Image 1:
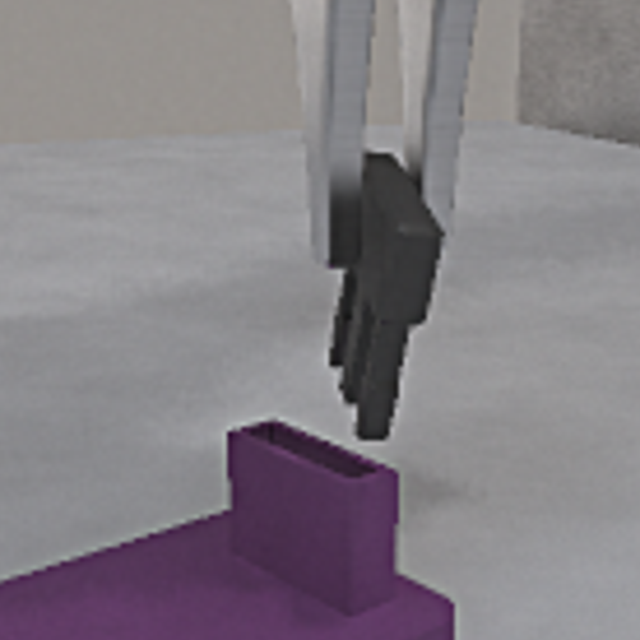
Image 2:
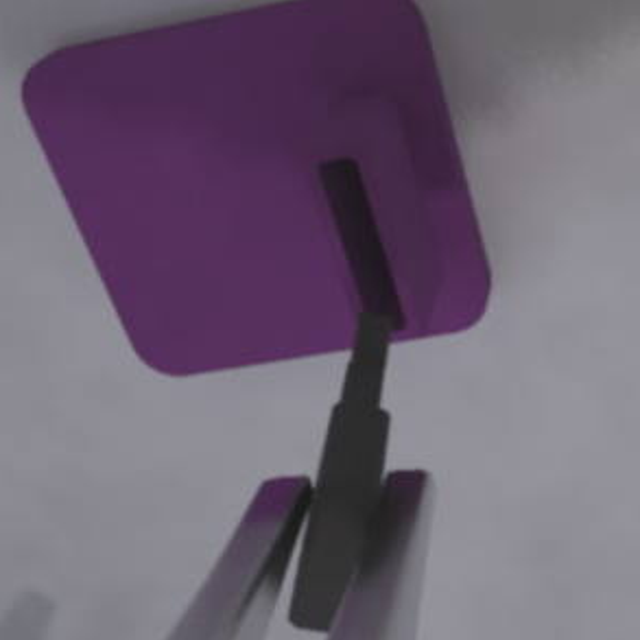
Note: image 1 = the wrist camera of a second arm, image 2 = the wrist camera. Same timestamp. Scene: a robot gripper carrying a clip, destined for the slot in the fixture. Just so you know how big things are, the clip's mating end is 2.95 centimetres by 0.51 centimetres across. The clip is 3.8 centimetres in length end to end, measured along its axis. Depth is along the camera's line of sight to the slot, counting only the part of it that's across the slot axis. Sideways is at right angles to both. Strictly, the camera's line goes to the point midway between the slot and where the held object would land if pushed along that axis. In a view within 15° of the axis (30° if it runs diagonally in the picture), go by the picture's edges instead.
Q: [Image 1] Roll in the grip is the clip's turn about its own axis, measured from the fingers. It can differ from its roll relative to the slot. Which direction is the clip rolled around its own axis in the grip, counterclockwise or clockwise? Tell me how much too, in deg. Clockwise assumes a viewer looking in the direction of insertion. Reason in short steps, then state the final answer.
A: Across its leading end, its midline runs from (341, 397) to (371, 399)
Square in the fingers, that would run from (344, 400) to (369, 396)
So it's rolled about 23° clockwise
Answer: Clockwise, 23°

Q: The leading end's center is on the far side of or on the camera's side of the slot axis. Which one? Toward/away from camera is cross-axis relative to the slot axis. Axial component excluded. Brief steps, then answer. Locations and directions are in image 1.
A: Image 1: leading end at (356, 398), slot at (309, 450)
Image 2: leading end at (361, 375), slot at (363, 249)
Let g be the gap along the axis, d the offset away from image 1's camera, and s the offset to the right in image 1
s ≈ 8.0 mm
In image 1 it looks 8.5 mm out along the axis: 0.93 g + 0.36 d - 0.01 s = 8.5
In image 2 it looks 18.2 mm out along the axis: 0.46 g - 0.89 d + 0.01 s = 18.2
Solving: g = 14.3 mm, d = -13.0 mm
Answer: Camera's side

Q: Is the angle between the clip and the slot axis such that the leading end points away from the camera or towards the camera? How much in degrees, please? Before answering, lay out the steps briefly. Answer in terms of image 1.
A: If it were straight, the clip would be seen about 71° from end-on
It's seen about 62° from end-on
Its tail end leans 71 - 62 = 9° towards the camera, so its leading end points away from the camera
Answer: Away, 9°

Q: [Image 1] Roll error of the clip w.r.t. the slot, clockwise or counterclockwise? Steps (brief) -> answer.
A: Across its leading end, its midline runs from (341, 397) to (371, 399)
Matched to the slot, that would run from (344, 401) to (368, 395)
So it's rolled about 29° clockwise
Answer: Clockwise

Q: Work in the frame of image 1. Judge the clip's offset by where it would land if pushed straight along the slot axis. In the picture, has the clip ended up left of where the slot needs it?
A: No
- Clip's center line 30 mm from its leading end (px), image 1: (388, 232)
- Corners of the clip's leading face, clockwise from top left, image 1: (327, 360), (356, 362), (388, 440), (357, 439)
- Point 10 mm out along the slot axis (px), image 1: (309, 397)
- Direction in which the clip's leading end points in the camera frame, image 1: [-0.19, 0.88, 0.43]
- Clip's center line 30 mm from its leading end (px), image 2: (337, 523)
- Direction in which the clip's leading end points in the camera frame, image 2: [-0.01, -0.71, 0.71]
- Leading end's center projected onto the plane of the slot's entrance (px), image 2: (377, 332)
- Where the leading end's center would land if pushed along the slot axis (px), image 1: (356, 477)
